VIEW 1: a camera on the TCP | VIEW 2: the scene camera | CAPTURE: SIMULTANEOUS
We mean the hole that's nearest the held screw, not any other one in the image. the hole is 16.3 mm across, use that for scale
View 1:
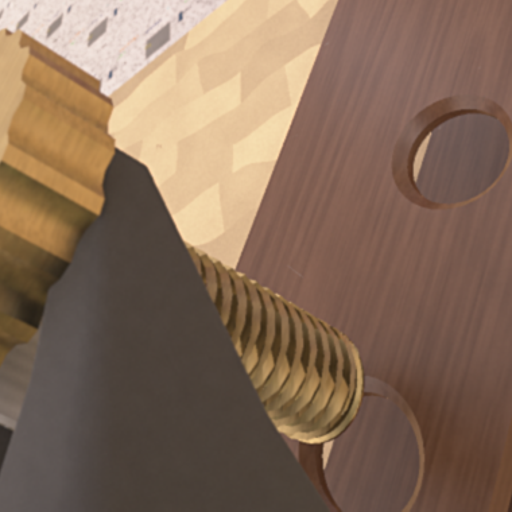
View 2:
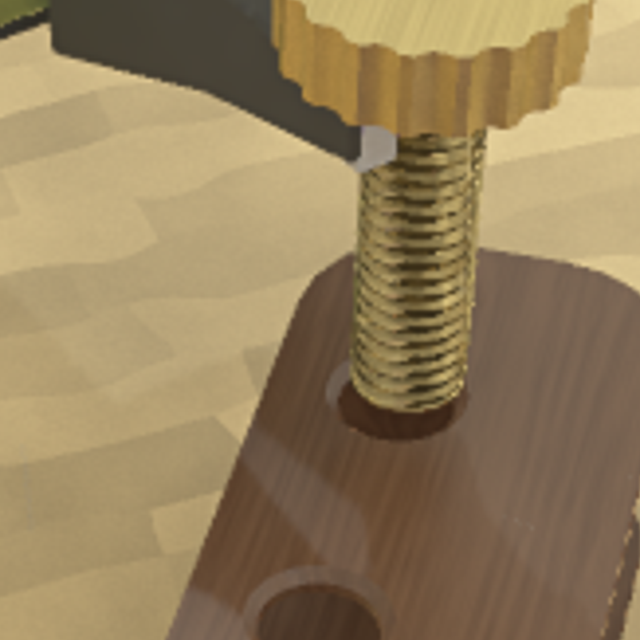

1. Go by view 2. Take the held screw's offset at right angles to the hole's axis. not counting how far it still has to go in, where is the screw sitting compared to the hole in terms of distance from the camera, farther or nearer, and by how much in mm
nearer, 6 mm
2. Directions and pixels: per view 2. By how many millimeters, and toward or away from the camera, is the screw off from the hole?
6 mm toward the camera.
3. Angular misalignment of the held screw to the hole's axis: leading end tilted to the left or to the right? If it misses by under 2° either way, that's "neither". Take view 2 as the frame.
neither
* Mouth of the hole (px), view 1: (356, 450)
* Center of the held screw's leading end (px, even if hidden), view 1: (318, 383)
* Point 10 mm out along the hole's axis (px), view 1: (305, 425)
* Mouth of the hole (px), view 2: (397, 394)
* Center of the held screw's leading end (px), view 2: (407, 377)
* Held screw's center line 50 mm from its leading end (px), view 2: (428, 62)
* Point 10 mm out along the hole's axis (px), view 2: (401, 337)
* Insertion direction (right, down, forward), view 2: [0.01, 0.65, 0.76]
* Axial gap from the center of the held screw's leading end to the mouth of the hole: 8 mm
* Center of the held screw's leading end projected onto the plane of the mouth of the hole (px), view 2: (404, 422)
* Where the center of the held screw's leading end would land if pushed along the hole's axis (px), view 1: (356, 404)
